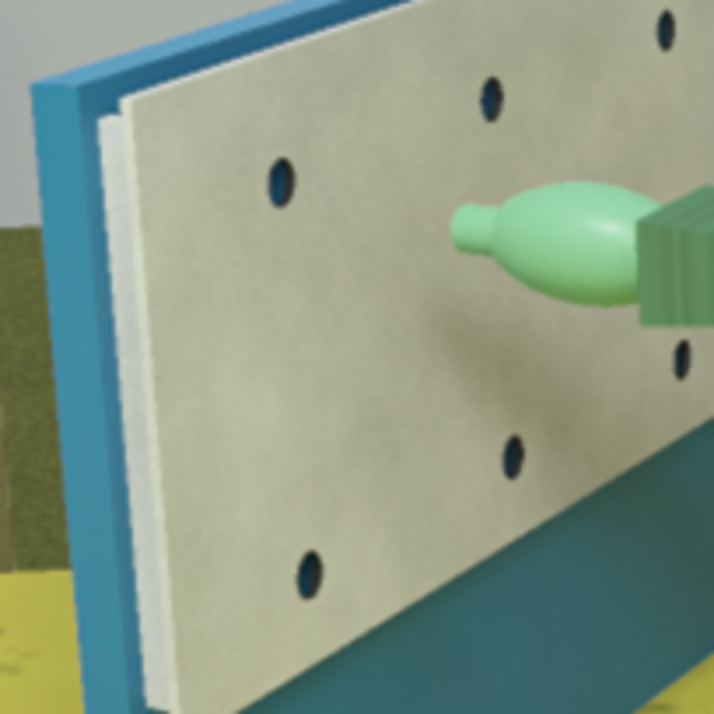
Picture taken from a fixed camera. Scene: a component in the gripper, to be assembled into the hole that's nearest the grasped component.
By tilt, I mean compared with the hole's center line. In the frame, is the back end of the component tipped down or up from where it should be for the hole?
down

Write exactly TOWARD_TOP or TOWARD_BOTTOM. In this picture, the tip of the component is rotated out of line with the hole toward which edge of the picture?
TOWARD_TOP

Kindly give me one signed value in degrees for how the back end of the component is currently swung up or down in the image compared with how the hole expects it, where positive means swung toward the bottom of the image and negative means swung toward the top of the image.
+2°

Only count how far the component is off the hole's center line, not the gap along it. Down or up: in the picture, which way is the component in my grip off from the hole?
down
